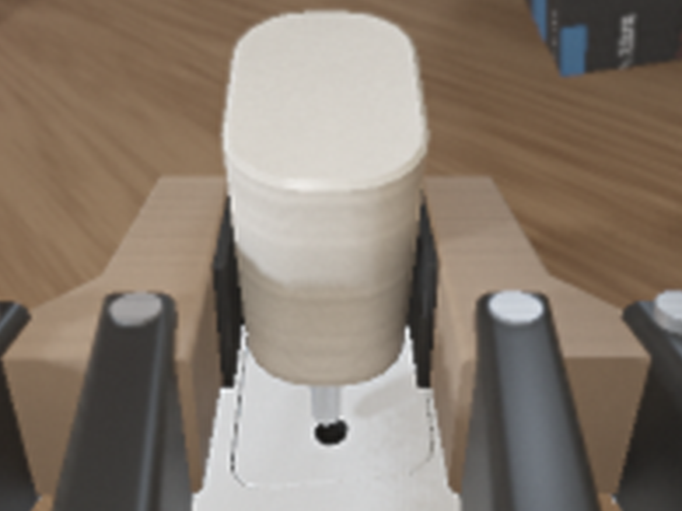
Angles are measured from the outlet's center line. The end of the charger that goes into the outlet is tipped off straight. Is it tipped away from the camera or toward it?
away
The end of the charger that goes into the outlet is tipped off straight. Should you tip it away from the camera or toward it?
toward
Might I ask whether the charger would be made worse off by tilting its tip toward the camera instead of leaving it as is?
No
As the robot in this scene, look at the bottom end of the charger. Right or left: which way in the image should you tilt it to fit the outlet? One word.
right
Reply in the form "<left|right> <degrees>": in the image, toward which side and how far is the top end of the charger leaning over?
right 7.6
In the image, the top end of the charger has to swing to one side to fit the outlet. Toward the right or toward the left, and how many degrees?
Toward the left, 7.6°
